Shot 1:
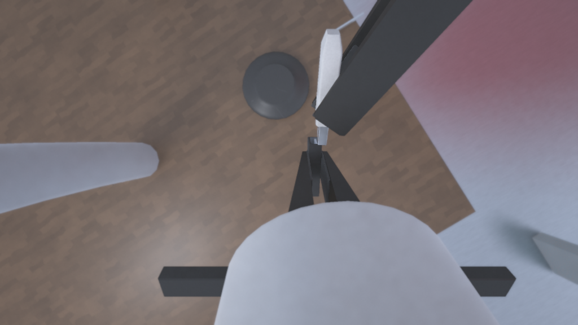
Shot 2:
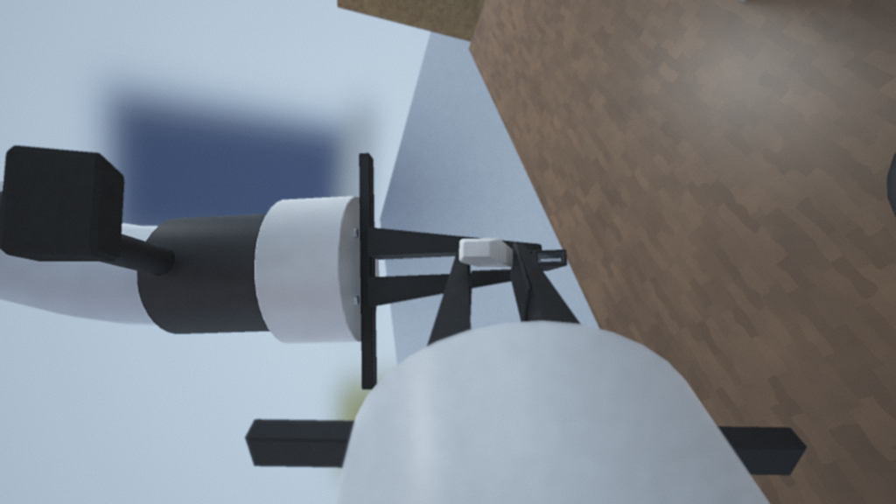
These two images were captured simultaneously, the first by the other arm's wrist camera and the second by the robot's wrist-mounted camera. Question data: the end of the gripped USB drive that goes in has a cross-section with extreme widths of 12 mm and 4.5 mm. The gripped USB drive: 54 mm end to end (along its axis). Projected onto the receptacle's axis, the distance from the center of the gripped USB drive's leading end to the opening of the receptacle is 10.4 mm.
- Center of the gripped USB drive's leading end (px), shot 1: (321,138)
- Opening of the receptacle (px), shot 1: (314,140)
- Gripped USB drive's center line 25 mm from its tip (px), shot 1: (326,96)
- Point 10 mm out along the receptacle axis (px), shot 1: (315,125)
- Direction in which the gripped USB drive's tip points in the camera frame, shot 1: [-0.01, 0.77, 0.64]
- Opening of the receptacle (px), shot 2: (551,258)
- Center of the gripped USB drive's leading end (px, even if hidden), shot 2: (500,260)
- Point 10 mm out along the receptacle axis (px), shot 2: (556,255)
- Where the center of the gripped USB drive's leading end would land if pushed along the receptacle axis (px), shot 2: (497,262)
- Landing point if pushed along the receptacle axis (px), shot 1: (320,156)
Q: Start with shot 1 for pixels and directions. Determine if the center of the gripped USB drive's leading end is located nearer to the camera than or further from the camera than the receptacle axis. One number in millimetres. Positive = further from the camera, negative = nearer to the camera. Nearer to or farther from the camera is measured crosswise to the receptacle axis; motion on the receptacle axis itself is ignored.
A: -25.7
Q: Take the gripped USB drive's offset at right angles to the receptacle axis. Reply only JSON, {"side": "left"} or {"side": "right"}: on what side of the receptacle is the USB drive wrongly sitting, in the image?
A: {"side": "right"}
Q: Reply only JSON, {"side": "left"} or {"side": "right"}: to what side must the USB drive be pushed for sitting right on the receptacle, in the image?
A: {"side": "left"}
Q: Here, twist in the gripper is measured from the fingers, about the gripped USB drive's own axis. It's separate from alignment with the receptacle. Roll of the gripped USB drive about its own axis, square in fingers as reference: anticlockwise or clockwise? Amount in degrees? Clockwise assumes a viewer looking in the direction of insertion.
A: 0°
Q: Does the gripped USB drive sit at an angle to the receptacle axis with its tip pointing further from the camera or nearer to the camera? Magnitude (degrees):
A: Further, 15°
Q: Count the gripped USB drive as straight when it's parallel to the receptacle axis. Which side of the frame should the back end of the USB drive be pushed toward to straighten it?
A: Left
